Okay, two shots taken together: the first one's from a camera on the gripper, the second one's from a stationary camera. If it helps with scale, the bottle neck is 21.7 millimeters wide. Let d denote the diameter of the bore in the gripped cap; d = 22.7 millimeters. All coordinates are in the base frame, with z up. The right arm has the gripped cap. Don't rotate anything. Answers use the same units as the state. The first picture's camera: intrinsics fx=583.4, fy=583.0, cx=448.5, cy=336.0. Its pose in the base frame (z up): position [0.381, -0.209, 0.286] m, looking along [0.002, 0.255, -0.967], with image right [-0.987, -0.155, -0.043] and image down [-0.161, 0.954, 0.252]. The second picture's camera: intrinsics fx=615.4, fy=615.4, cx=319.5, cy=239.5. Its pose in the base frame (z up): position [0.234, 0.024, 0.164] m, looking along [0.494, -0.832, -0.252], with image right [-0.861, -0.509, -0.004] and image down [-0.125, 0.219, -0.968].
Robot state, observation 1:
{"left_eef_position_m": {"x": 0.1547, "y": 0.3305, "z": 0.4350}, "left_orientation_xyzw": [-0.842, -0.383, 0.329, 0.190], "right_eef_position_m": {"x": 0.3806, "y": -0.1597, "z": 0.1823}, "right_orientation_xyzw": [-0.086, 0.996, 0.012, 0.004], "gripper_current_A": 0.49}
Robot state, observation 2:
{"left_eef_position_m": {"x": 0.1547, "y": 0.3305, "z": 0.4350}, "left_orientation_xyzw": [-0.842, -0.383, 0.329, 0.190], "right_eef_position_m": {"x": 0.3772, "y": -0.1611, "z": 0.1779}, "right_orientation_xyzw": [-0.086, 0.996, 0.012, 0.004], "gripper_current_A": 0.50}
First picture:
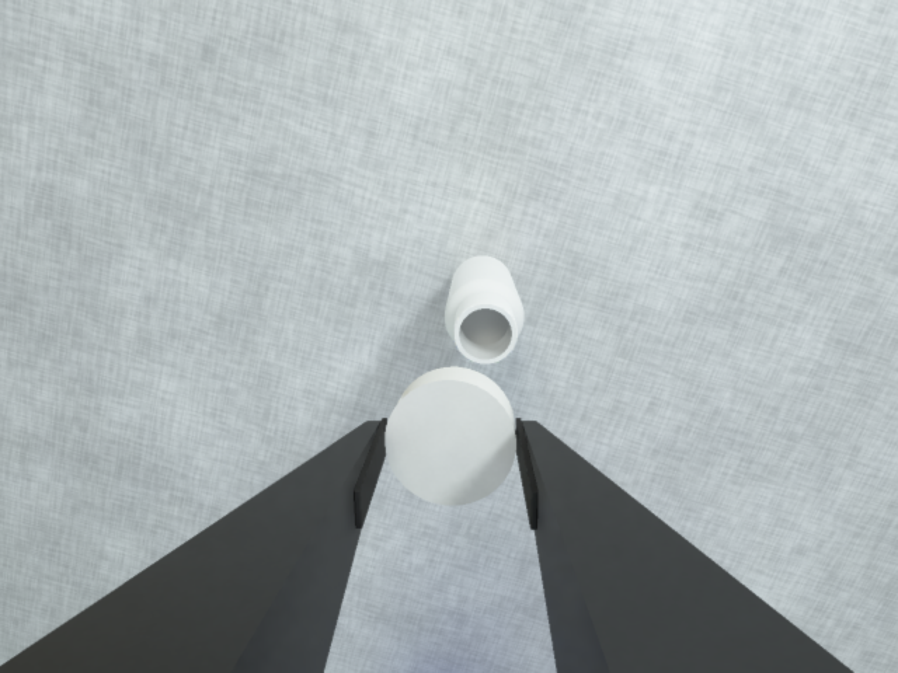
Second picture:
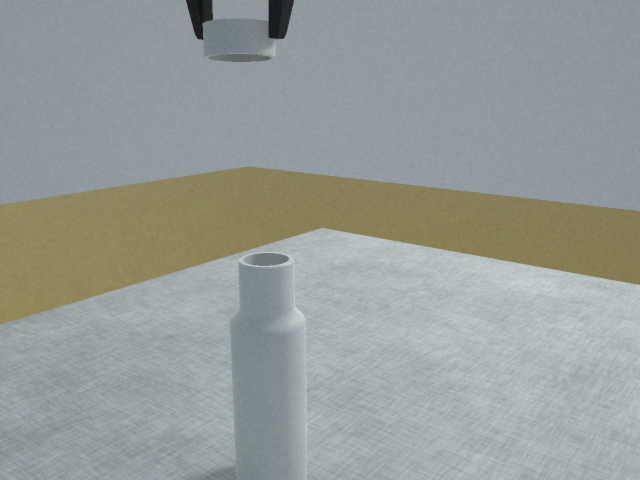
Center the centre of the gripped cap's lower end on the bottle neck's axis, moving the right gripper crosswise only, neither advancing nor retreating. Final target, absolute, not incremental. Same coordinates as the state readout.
{"x": 0.3695, "y": -0.1632, "z": 0.1779}
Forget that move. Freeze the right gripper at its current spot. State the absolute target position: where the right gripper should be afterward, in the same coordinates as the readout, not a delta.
{"x": 0.3772, "y": -0.1611, "z": 0.1779}
